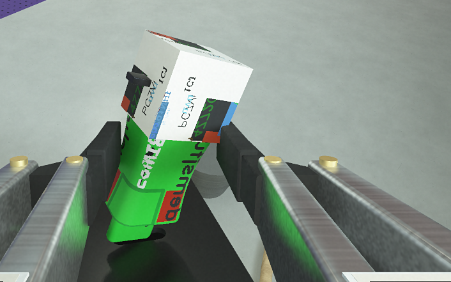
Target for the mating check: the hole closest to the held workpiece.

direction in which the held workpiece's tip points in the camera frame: [-0.32, 0.90, 0.30]
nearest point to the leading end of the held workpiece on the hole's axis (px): (139, 230)
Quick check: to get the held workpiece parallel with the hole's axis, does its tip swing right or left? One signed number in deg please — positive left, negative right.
-19
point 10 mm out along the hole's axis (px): (138, 218)
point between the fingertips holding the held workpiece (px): (169, 140)
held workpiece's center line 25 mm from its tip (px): (144, 192)
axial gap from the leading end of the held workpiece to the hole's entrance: 3.3 mm
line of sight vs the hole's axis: 52 degrees
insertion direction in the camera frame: [0.01, 0.96, 0.29]
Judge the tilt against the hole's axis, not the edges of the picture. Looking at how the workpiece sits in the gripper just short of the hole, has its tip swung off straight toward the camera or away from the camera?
Its tip has swung 4° away from the camera.
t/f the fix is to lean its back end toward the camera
false
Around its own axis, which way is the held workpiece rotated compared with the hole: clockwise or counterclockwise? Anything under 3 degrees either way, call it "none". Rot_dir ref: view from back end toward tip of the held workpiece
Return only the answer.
counterclockwise
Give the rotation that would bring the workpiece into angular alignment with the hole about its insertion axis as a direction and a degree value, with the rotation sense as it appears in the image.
clockwise 17 deg
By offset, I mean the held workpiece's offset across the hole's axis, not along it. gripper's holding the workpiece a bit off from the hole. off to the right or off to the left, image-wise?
to the left
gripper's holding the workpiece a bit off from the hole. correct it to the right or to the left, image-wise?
to the right
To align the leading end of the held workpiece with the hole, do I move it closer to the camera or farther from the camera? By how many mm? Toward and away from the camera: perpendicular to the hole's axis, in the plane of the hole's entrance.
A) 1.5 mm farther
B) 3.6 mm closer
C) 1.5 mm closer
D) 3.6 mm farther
D
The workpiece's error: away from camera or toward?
Toward the camera.
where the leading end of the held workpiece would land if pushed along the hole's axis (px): (128, 241)
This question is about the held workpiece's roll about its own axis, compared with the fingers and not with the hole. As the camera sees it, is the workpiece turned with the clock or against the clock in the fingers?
against
